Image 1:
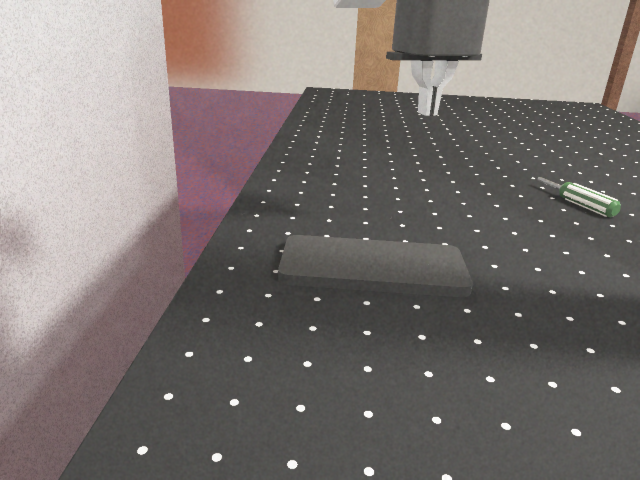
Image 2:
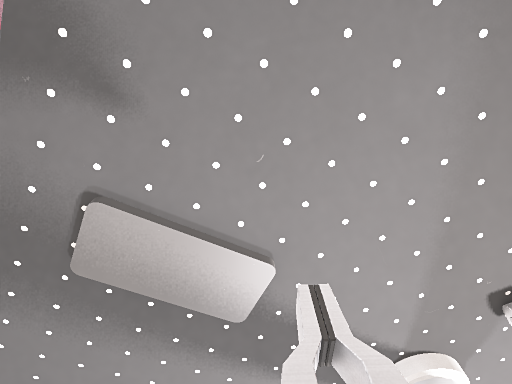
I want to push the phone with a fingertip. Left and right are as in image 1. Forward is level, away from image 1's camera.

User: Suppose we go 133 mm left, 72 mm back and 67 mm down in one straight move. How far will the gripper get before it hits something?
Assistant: All the way
